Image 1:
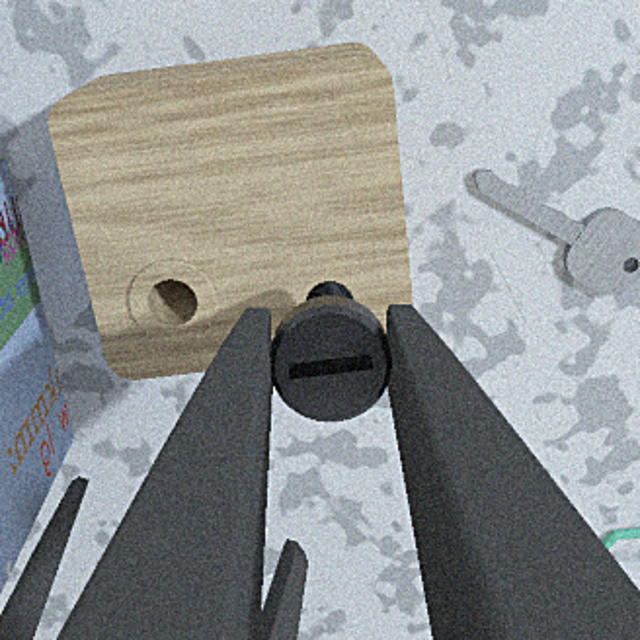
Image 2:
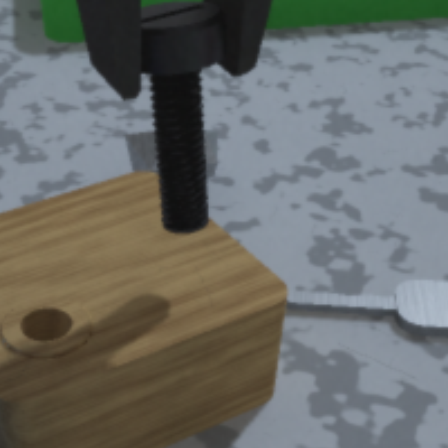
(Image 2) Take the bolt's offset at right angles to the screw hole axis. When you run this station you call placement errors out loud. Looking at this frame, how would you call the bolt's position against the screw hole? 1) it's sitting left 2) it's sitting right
2
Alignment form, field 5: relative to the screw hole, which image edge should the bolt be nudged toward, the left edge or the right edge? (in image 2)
Left edge
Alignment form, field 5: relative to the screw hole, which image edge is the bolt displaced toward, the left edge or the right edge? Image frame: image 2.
Right edge
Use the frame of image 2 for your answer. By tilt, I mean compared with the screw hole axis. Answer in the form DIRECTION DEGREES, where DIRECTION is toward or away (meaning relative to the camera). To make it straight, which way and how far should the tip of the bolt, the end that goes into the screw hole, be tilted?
away 7
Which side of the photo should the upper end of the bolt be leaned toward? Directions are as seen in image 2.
The right.
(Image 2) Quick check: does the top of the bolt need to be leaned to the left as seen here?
No.
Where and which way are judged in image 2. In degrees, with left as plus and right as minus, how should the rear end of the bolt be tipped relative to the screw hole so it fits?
-4°
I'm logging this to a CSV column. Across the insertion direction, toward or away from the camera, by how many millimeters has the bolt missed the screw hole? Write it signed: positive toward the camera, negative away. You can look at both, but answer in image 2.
-15.4
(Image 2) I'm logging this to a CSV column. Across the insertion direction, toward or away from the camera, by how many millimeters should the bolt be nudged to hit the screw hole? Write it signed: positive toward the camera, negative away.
15.4
